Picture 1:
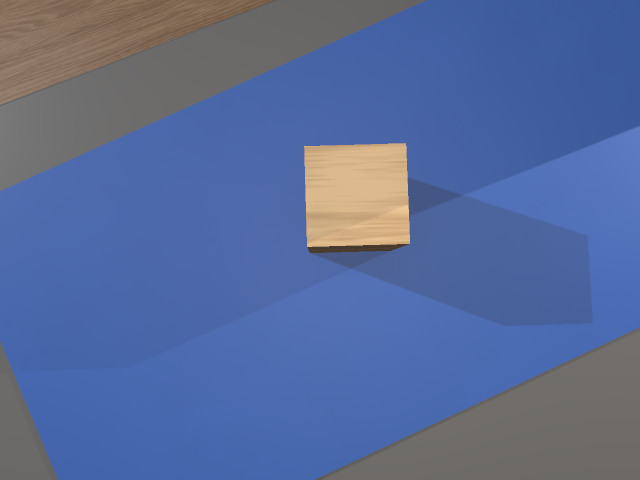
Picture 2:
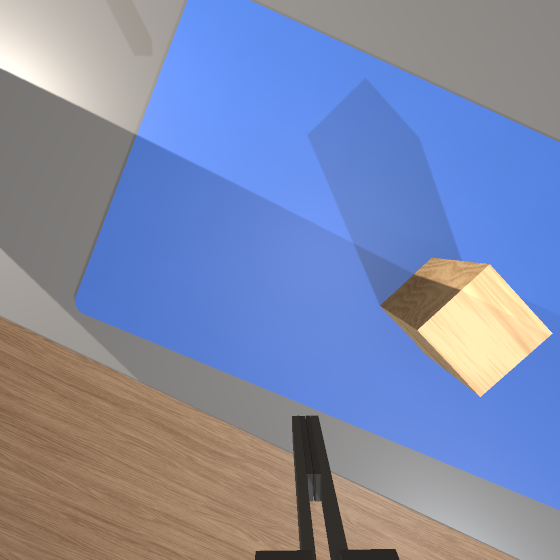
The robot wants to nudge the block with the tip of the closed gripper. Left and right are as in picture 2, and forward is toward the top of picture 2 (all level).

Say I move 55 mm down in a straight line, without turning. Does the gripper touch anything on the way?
No
